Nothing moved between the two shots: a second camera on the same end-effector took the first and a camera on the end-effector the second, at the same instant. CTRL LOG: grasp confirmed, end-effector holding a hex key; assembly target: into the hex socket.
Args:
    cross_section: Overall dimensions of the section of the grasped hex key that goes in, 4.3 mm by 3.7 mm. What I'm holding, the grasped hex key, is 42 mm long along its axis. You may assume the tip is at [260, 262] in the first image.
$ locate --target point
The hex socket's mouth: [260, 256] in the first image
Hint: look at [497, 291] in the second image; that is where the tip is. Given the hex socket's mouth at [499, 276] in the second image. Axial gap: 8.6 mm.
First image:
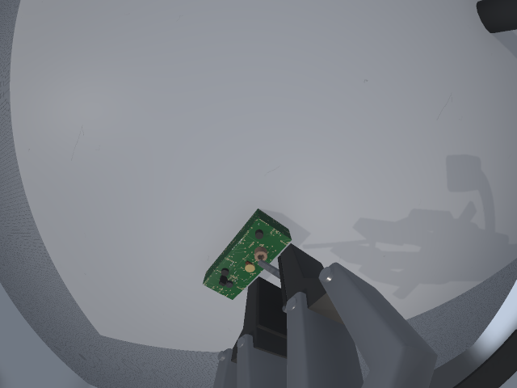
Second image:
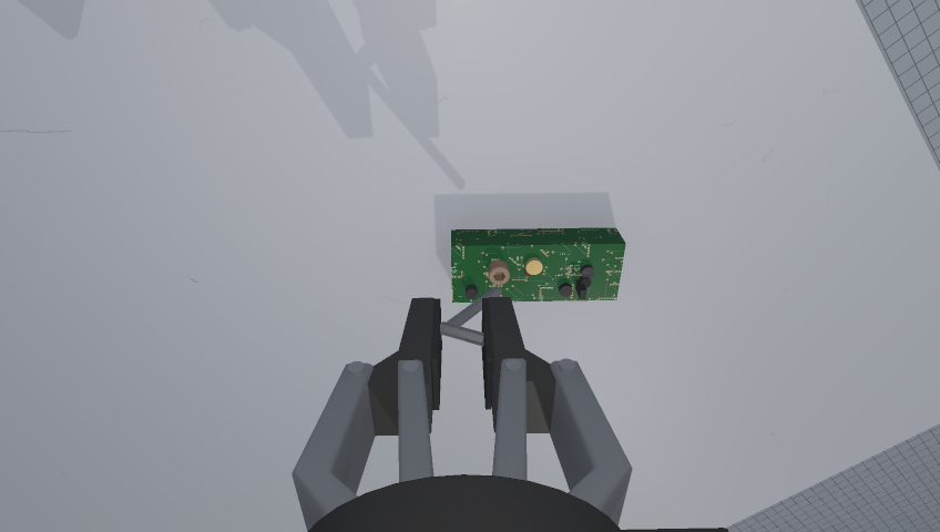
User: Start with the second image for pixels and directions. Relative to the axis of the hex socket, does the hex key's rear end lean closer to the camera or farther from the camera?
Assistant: Closer
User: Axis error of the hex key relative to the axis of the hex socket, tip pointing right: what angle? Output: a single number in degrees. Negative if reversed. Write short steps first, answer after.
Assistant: Tip at [497, 291]
30 mm back along its center line: [461, 318]
If it were straight, that would be at [503, 337]
The difference has a component of 39.3 px left
At about 2.87 px/mm, that's 39.3 / 2.87 = 13.7 mm
Its rear end leans asin(13.7 / 30) = 27° that way, so its tip points right
=> +27
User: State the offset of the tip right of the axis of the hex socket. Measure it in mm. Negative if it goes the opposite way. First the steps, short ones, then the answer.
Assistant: Tip at [497, 291], hex socket at [499, 276]
Gap along the axis ≈ 8.6 mm
Pushed straight in, it lands at [496, 279]
Its miss has a component of 3.4 px left
Scale that way ≈ 2.44 px/mm
Offset = 3.4 / 2.44 = 1.4 mm
=> -1.4
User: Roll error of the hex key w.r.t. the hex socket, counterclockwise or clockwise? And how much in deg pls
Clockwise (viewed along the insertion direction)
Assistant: Hard to tell from this view: somewhere between 14 degrees clockwise and 15 degrees counterclockwise. I'd look again from closer, or from another side.
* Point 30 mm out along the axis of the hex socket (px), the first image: [262, 288]
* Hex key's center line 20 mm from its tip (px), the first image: [277, 272]
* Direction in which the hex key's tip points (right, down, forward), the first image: [-0.45, -0.02, 0.89]
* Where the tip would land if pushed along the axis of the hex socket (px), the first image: [260, 254]
